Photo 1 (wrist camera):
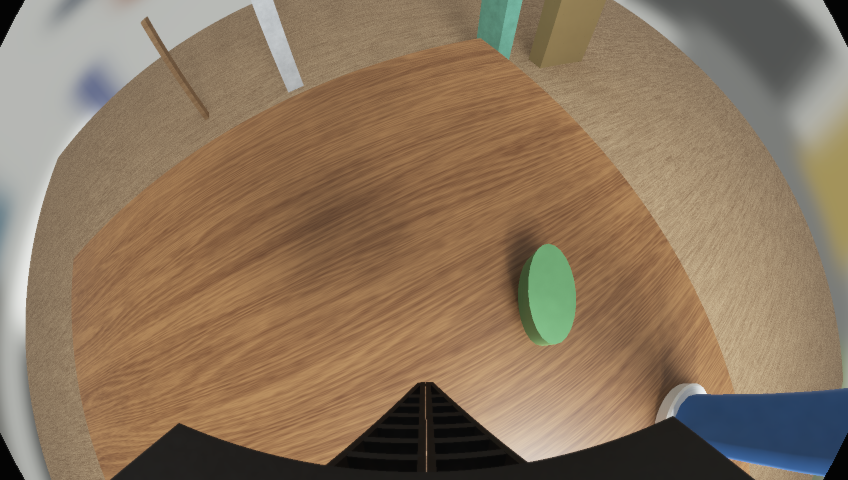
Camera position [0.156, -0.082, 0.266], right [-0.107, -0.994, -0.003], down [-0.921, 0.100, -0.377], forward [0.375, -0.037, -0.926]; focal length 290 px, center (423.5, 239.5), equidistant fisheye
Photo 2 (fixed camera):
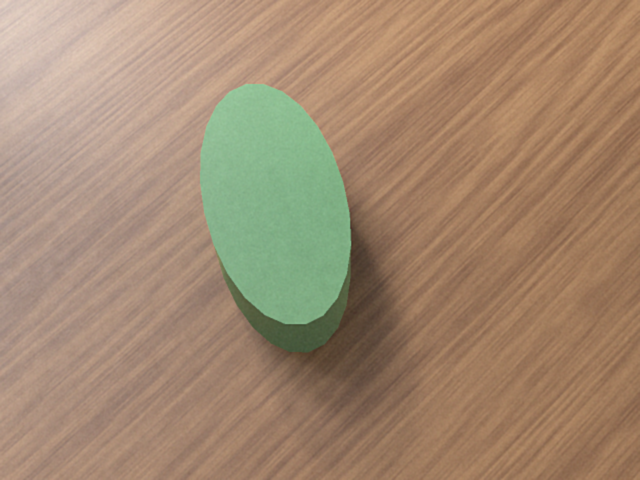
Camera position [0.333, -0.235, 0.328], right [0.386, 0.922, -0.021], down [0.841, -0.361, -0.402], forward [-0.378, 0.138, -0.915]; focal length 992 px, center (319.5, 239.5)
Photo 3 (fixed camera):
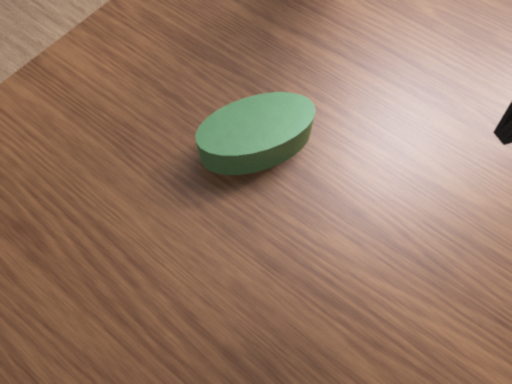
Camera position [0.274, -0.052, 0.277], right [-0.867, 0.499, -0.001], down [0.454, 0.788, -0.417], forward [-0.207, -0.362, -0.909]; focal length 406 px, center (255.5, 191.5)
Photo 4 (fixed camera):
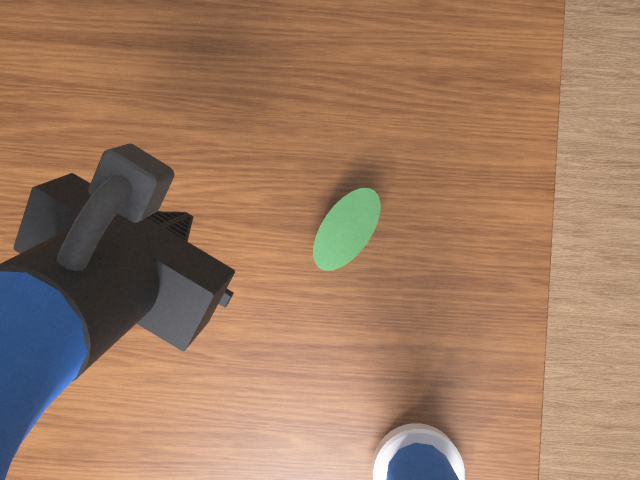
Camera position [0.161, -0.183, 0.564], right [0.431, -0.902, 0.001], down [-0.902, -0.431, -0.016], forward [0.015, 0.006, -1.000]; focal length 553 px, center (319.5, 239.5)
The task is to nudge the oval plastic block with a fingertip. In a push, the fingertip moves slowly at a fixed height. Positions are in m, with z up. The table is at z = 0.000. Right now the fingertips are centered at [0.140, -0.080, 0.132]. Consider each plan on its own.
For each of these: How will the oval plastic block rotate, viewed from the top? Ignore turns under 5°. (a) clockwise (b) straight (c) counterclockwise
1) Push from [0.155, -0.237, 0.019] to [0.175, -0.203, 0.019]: a
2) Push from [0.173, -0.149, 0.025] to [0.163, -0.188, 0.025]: c
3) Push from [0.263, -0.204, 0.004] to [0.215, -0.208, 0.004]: a
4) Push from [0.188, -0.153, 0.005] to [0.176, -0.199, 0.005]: c
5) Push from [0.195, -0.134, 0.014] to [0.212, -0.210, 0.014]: a
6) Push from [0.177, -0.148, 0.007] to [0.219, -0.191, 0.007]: a
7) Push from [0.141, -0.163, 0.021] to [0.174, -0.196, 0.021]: c
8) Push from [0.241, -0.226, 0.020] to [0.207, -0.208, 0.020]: b
